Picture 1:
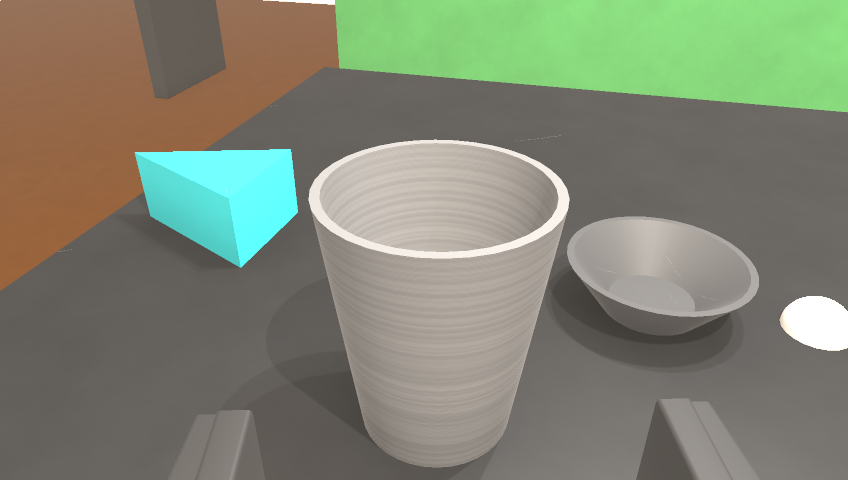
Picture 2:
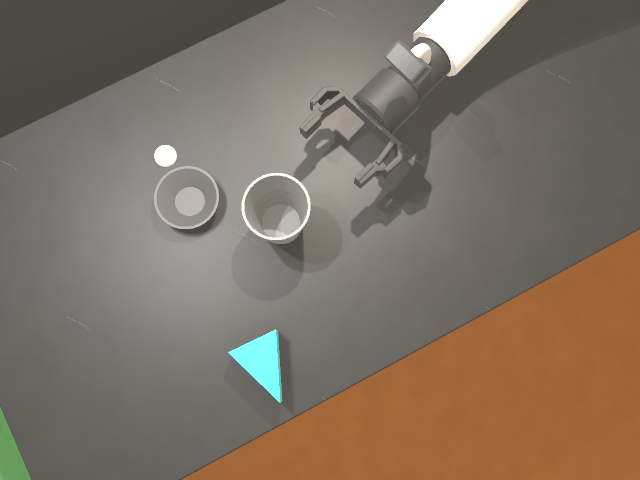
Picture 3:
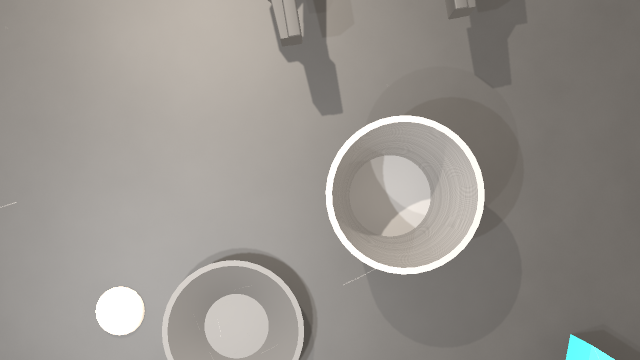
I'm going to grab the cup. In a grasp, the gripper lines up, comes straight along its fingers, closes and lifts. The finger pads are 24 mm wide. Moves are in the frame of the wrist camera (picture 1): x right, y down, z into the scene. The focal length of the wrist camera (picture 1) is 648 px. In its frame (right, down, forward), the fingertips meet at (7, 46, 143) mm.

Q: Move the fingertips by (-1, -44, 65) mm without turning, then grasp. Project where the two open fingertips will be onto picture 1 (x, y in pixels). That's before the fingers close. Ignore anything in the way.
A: (310, 246) and (574, 241)

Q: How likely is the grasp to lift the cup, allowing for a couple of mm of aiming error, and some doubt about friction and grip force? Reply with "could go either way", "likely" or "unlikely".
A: likely

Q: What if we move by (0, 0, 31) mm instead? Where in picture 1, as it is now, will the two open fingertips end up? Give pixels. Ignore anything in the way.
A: (290, 413) and (605, 405)

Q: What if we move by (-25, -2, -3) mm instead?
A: (140, 448) and (535, 437)

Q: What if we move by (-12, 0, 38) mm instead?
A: (250, 405) and (554, 397)

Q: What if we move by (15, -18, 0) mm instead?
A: (328, 369) and (711, 360)

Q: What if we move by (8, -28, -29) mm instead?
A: (262, 345) and (743, 334)
